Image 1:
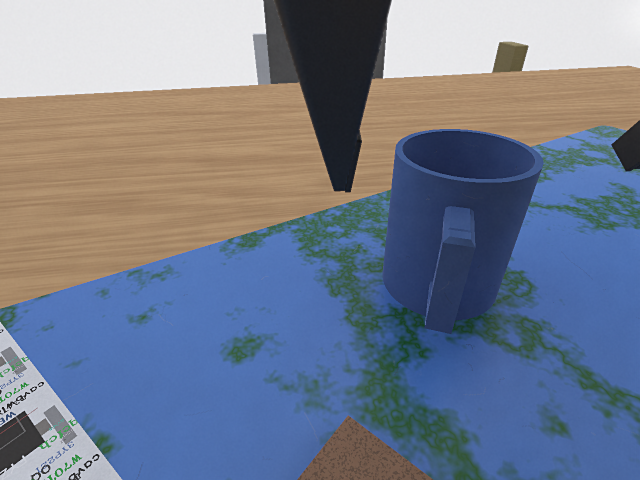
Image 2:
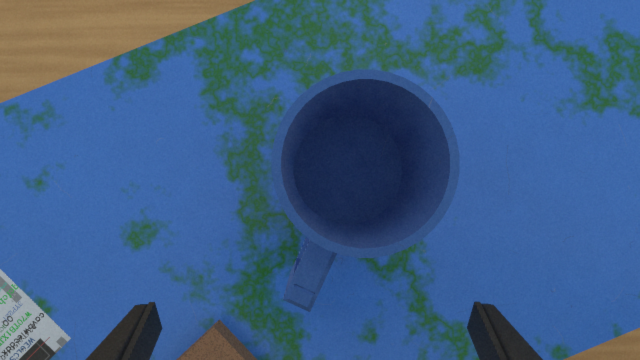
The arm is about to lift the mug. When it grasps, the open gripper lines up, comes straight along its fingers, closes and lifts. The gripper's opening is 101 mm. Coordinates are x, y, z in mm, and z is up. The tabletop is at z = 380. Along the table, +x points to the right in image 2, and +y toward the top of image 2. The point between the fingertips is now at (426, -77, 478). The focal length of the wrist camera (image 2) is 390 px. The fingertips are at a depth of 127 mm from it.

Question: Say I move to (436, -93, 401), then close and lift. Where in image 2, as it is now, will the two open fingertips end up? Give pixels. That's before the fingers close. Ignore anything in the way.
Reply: (238, 294) and (431, 294)

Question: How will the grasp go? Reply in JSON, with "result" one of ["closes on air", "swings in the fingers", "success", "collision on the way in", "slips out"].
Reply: {"result": "closes on air"}

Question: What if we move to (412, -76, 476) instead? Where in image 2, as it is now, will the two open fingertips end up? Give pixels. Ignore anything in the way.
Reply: (119, 308) and (426, 308)
